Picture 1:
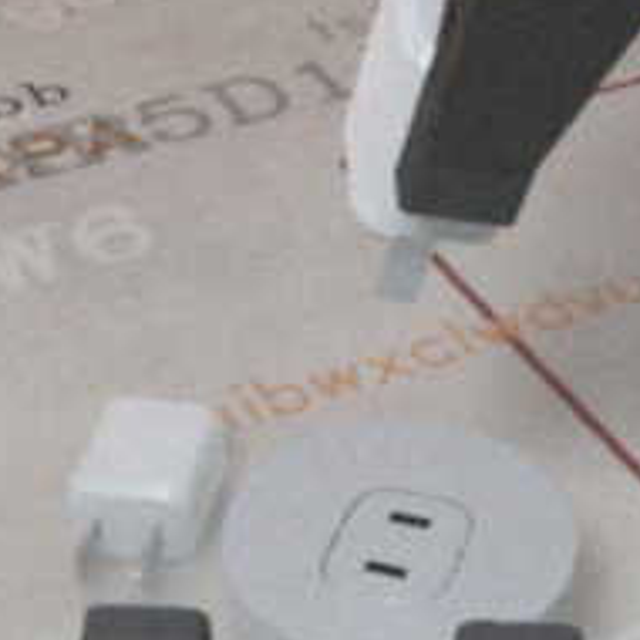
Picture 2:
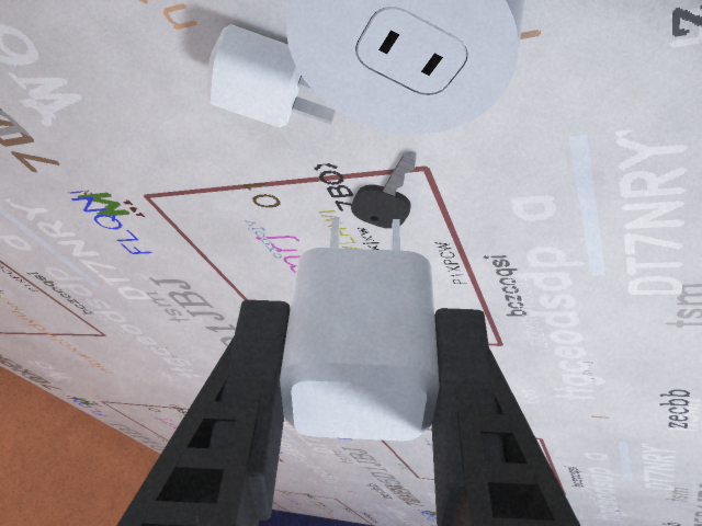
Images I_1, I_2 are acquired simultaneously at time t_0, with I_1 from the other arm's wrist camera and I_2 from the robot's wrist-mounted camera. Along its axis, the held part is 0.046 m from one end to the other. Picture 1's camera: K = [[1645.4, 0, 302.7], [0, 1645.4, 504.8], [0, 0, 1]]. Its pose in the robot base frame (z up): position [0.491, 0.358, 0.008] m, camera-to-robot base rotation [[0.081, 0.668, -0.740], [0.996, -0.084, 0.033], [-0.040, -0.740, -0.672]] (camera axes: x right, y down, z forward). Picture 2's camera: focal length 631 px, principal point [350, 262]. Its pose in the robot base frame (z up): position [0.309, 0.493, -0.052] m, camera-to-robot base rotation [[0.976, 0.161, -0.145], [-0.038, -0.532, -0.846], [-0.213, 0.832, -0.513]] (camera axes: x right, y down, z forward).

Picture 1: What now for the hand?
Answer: Swing the held part's rear end 15° left and 9° away from the camera, pivoting on its leading end. Twist it 24° clockwise, as seen from its rear end. Shift the held part 1 mm right. Then push it straight in.
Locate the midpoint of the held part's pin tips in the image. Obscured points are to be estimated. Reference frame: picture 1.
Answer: [389, 268]
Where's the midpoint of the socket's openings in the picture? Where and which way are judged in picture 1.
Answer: [398, 544]
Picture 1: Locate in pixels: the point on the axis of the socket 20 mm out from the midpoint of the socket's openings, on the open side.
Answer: [397, 454]
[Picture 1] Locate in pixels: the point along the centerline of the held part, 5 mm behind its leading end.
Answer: [397, 243]
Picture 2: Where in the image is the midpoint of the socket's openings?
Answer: [410, 53]
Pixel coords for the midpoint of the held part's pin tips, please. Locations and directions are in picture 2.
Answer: [365, 228]
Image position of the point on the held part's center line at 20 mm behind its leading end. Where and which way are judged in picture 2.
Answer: [362, 296]
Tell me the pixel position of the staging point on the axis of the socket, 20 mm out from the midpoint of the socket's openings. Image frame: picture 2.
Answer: [397, 108]
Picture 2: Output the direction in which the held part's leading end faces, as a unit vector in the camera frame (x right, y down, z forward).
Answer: [0.04, -0.70, 0.71]
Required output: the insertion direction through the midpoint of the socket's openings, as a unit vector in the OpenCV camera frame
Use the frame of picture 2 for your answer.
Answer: [0.21, -0.83, 0.51]
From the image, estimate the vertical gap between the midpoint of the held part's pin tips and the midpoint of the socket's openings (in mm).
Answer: 55
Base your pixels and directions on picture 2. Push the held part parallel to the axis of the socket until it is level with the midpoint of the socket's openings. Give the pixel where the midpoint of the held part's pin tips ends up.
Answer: [408, 57]
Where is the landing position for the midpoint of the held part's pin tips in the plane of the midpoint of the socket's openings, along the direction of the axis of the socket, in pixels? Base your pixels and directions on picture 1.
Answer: [390, 543]
